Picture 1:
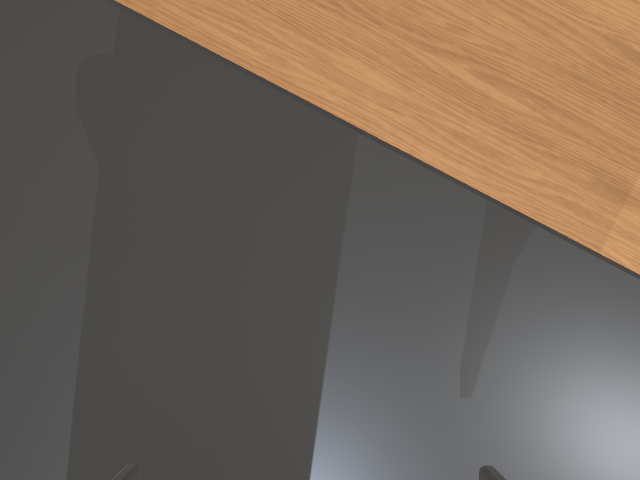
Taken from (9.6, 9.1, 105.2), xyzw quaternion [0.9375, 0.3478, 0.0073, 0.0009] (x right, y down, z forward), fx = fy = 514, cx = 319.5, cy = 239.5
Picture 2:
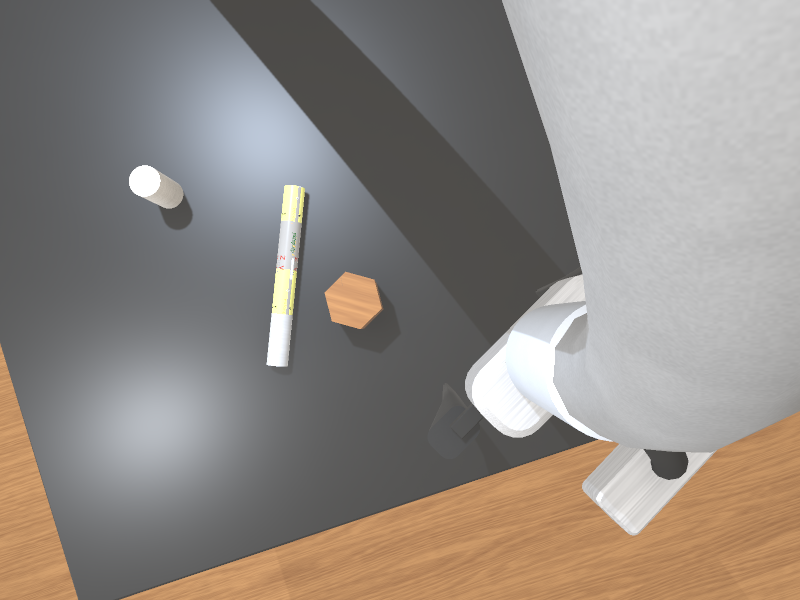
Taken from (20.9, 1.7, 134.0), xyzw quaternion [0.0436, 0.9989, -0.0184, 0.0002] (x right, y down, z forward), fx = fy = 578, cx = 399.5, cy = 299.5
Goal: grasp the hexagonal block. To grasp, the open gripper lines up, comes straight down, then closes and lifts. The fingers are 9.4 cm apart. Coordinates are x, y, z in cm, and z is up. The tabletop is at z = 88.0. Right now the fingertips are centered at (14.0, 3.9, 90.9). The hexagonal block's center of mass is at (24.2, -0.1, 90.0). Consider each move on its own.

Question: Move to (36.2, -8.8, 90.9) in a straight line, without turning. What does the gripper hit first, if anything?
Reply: Nothing

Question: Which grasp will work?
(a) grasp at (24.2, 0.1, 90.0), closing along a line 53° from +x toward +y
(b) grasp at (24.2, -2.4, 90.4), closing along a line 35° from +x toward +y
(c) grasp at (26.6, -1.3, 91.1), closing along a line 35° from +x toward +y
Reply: (a)

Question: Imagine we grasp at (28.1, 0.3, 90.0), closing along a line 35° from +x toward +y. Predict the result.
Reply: A finger catches its edge, and pushes it aside.

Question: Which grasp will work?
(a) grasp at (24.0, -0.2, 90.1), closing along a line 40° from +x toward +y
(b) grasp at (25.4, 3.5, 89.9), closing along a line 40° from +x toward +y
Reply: (a)

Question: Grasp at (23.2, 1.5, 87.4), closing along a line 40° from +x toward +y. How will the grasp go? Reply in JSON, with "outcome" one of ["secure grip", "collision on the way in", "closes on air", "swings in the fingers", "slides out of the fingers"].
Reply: {"outcome": "collision on the way in"}
